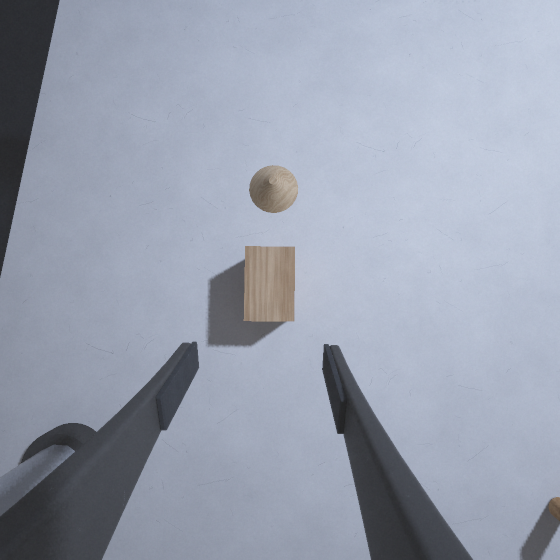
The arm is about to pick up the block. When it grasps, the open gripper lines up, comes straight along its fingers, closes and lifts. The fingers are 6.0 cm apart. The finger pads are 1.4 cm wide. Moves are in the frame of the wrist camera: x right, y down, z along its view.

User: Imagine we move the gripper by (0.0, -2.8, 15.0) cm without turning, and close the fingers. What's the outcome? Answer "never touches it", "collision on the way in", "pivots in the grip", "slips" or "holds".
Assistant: holds

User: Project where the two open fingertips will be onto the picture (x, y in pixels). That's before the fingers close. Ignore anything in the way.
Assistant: (243, 287) and (299, 288)

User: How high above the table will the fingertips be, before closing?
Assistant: 4.8 cm

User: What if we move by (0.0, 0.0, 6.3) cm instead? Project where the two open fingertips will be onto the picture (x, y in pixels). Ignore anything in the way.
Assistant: (225, 329) and (308, 331)

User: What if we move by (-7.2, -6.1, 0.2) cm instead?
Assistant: (52, 228) and (174, 230)

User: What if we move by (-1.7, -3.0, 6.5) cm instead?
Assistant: (203, 288) and (285, 289)
